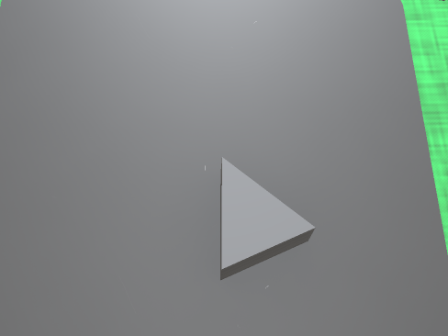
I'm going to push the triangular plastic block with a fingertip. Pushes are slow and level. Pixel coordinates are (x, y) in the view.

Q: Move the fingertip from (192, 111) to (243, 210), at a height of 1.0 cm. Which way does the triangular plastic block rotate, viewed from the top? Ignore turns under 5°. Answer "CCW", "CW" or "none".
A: none
